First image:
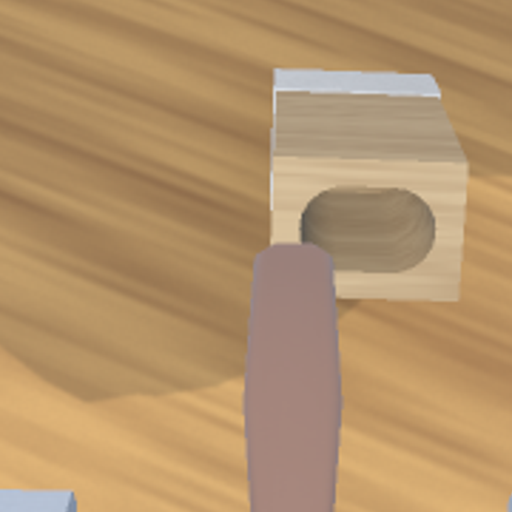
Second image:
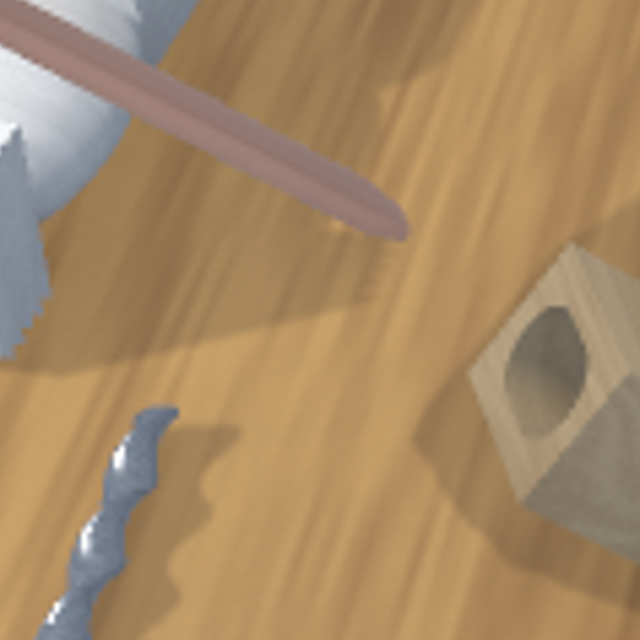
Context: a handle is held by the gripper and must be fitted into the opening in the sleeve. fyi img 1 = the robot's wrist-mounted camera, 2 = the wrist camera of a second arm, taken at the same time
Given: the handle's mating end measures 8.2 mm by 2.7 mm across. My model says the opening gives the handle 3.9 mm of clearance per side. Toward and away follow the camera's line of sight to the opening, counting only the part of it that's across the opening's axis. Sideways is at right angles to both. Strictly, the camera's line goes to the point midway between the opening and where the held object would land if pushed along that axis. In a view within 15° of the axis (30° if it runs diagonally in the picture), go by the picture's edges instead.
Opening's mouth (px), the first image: (367, 230)
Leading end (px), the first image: (293, 250)
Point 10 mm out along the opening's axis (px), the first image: (372, 256)
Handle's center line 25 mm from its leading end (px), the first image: (293, 341)
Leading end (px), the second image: (401, 224)
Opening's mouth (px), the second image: (545, 371)
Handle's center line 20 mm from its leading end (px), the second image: (219, 130)
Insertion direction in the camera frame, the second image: [0.75, 0.31, 0.58]
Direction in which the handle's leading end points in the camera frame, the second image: [0.77, 0.29, 0.57]
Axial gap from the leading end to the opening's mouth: 16.9 mm
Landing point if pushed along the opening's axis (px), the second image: (540, 301)
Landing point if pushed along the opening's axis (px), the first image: (293, 205)

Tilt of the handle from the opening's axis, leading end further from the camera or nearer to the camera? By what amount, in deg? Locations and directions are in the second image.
1° nearer

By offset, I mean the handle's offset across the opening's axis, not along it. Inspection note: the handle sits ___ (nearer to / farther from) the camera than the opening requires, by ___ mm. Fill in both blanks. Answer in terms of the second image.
Farther from, 7.2 mm

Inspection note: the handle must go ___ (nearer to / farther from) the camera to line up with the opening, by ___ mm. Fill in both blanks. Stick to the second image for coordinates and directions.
Nearer to, 7.2 mm

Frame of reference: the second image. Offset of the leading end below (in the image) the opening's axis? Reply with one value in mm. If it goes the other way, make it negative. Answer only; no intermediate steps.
-5.6

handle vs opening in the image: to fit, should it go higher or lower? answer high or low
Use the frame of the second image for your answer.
low
